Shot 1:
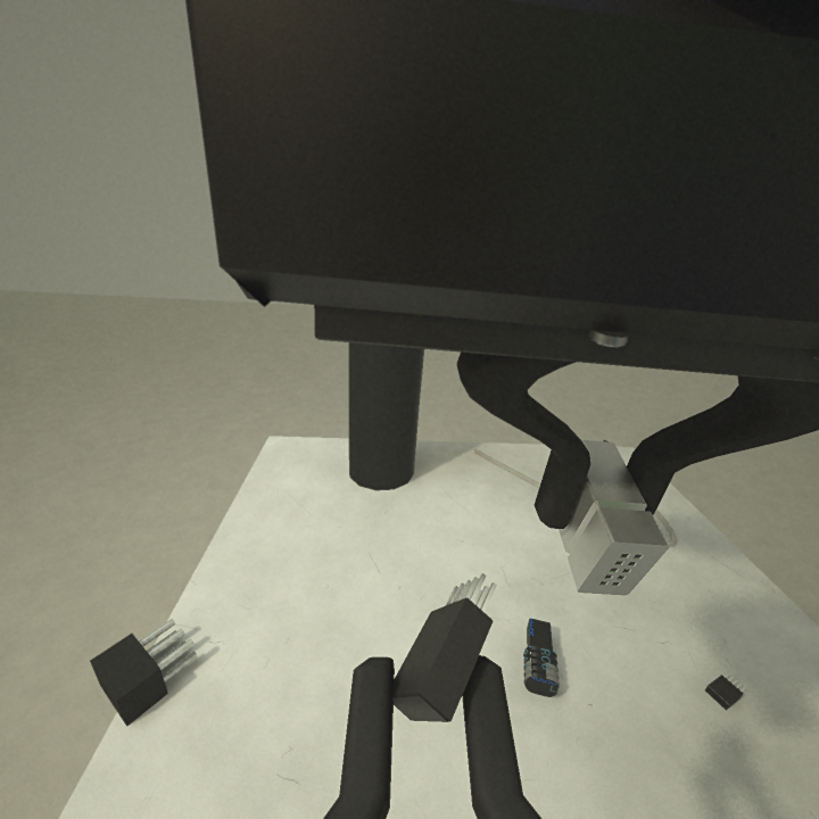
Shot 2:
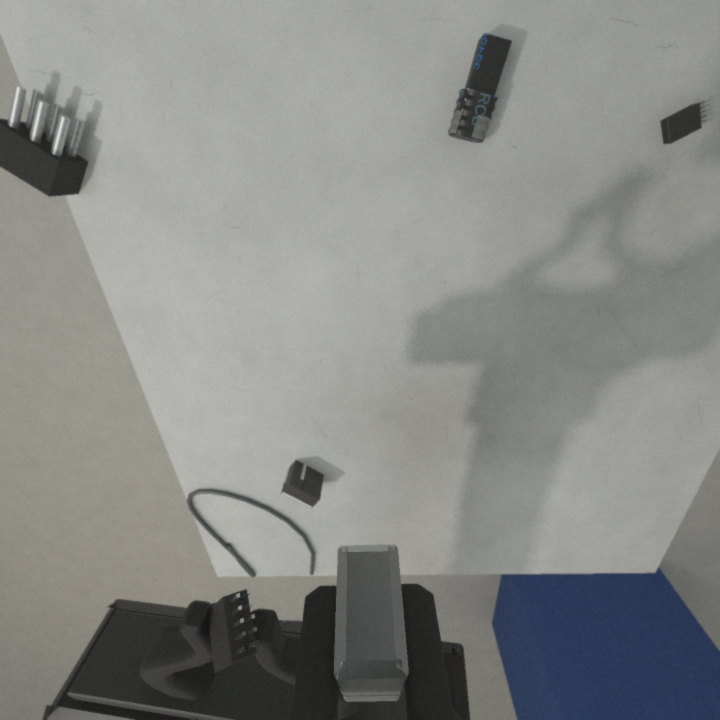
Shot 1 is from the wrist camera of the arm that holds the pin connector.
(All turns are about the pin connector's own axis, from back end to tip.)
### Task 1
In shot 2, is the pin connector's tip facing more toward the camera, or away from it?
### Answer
Toward
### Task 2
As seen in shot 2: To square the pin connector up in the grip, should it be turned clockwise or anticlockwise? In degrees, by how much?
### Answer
31° clockwise
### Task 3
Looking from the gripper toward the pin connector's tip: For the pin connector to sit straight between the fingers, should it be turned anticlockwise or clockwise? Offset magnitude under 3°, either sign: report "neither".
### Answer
Anticlockwise
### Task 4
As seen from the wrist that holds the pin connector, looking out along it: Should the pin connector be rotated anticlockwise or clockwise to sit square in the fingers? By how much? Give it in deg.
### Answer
31° anticlockwise
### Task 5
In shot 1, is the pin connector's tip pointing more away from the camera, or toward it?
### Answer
Away
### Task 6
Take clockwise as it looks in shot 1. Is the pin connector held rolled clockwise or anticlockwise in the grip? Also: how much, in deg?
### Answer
31° clockwise
